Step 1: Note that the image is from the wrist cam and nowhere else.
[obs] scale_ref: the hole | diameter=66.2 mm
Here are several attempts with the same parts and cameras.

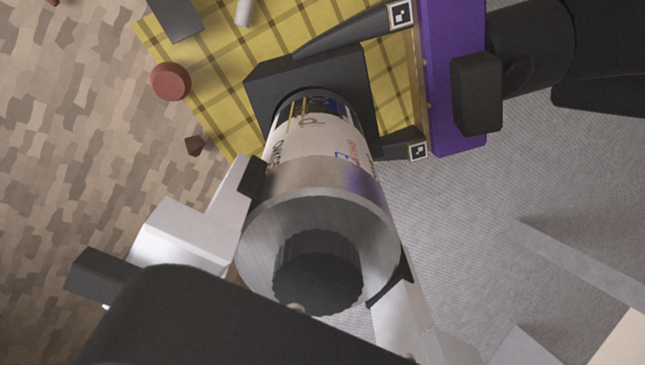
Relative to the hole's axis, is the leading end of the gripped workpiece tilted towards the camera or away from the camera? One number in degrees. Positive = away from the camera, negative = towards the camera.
1
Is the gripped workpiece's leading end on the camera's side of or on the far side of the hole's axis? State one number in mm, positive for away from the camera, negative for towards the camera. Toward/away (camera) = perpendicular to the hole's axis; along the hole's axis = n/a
-2.4
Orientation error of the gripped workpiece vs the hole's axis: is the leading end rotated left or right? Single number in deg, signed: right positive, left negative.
-1
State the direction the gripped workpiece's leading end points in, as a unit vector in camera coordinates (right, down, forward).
[-0.02, -0.50, 0.86]

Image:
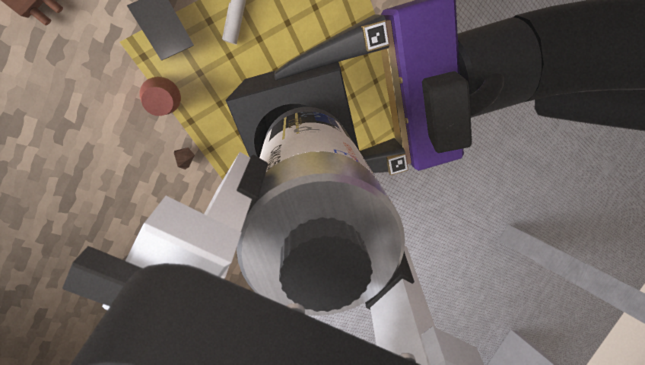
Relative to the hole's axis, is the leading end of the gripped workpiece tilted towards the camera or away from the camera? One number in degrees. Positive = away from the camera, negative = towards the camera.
7
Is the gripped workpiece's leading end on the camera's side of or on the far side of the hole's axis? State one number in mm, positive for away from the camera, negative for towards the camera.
-3.9
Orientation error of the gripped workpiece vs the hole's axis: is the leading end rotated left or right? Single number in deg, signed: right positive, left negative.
-4
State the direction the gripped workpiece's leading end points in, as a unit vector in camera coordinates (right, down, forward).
[-0.09, -0.39, 0.92]

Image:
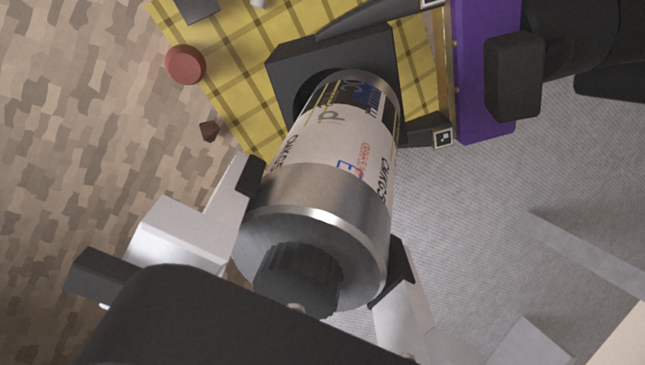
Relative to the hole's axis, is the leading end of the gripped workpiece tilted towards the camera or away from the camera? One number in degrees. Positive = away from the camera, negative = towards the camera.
-5
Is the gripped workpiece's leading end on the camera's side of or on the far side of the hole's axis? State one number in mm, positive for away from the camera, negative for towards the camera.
-3.1
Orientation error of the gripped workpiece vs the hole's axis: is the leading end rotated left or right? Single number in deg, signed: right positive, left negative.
12
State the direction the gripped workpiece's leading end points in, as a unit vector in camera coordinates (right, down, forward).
[0.22, -0.61, 0.76]

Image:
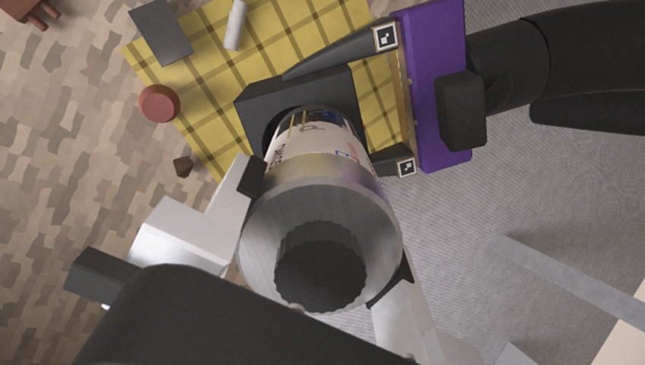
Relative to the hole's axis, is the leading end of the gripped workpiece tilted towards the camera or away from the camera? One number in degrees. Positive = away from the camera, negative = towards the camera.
3
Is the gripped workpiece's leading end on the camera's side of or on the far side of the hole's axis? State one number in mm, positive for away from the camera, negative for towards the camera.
-3.8
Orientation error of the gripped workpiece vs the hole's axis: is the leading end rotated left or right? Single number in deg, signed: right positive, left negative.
0
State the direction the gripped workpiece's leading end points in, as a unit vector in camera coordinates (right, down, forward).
[-0.03, -0.41, 0.91]
